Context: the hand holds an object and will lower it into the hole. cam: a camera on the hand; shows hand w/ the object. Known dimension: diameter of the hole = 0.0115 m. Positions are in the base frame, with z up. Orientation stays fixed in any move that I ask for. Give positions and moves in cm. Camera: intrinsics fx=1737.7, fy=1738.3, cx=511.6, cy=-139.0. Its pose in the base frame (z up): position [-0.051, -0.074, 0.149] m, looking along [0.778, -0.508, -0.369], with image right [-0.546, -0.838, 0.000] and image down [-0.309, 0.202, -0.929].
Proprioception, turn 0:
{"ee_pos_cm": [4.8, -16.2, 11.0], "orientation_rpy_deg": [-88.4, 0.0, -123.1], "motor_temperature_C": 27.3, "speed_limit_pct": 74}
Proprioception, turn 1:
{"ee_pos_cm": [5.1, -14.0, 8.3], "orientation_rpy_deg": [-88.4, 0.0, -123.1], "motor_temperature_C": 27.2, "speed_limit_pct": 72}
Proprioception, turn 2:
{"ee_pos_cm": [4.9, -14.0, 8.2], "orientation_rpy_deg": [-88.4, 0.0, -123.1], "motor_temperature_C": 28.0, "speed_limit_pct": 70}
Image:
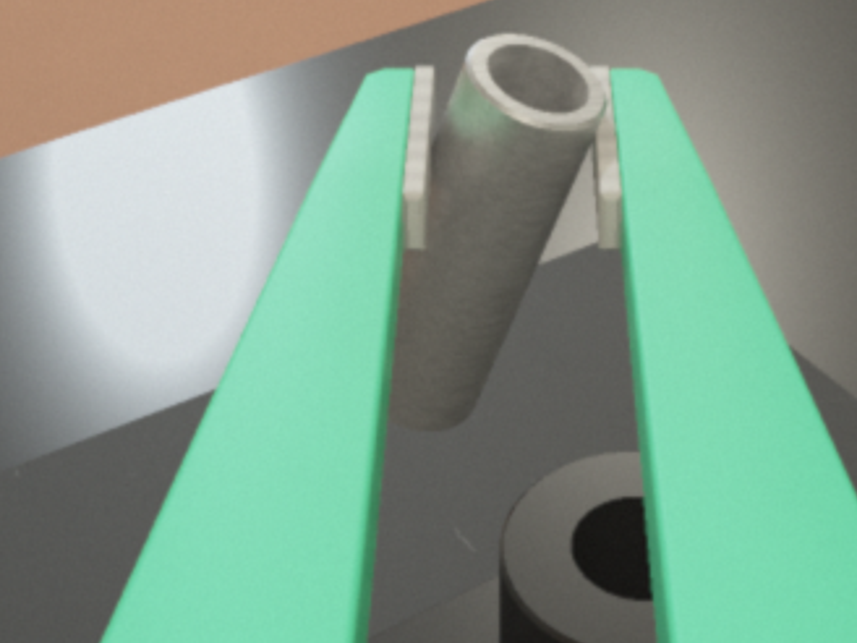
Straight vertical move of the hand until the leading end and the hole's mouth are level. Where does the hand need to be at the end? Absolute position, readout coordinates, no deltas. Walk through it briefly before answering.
Now at [4.9, -14.0, 8.2]
Move by [0.0, 0.0, -1.2]
x: 4.9 + 0.0 = 4.9
y: -14.0 + 0.0 = -14.0
z: 8.2 - 1.2 = 7.0
Final answer: [4.9, -14.0, 7.0]

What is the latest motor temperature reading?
28.0 C

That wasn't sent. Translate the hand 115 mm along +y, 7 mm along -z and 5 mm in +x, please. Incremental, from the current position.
[0.5, 11.5, -0.7]
